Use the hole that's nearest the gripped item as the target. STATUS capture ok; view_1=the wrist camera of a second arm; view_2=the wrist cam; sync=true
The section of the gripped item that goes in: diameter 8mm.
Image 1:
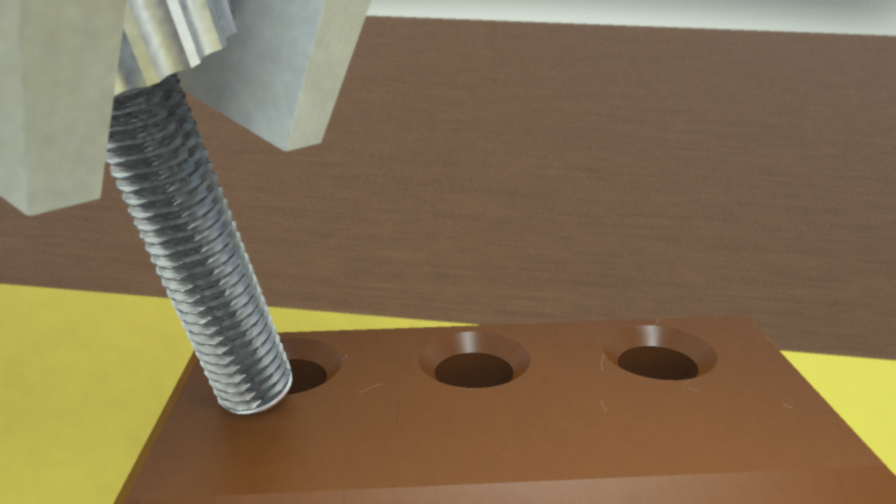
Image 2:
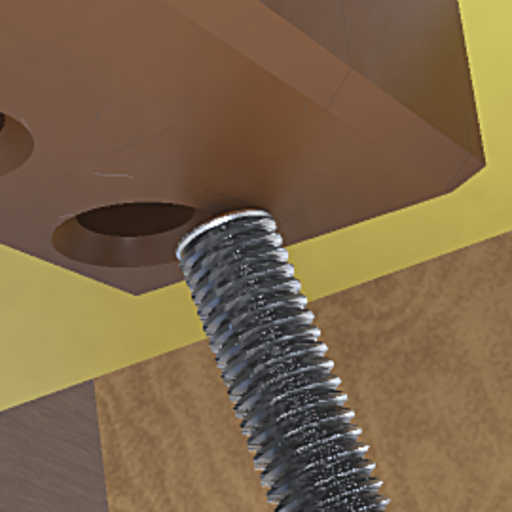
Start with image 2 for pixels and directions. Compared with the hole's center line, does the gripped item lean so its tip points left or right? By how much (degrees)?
Left, 16.1°
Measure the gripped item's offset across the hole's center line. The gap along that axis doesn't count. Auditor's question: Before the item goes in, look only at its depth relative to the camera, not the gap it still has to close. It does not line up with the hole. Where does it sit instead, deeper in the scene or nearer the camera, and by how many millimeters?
Nearer the camera, 2.3 mm
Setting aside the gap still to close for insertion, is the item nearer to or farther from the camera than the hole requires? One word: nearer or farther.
nearer
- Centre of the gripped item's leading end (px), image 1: (256, 388)
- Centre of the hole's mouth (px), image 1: (285, 365)
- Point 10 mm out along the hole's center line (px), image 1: (276, 284)
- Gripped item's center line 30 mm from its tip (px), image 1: (146, 130)
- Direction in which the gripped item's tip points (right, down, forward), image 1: [0.15, 0.80, 0.58]
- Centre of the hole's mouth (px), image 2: (137, 236)
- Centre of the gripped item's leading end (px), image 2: (223, 232)
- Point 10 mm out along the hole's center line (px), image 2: (142, 364)
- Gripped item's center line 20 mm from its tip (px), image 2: (322, 485)
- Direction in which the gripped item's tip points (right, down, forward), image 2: [-0.39, -0.81, 0.44]
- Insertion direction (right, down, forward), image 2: [-0.12, -0.86, 0.49]
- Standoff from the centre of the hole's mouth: 1.2 mm
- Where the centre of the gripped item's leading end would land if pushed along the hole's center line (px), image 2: (222, 218)
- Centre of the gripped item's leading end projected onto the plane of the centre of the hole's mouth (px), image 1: (258, 397)
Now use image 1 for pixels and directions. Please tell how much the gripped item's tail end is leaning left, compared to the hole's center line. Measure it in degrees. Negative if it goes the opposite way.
11.5
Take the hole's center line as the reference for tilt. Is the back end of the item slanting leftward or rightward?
It slants leftward.
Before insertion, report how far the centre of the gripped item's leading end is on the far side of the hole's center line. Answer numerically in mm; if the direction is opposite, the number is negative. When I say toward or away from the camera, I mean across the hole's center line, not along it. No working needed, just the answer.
-6.0
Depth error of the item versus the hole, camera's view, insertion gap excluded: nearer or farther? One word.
nearer
